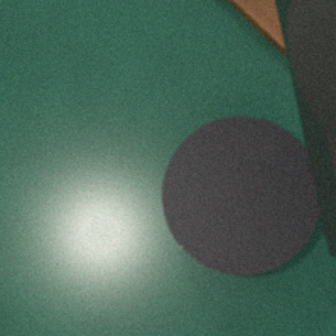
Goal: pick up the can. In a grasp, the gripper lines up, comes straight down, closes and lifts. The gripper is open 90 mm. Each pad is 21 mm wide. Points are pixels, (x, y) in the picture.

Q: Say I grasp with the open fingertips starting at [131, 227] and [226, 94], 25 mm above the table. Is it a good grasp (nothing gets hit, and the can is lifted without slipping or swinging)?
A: No.
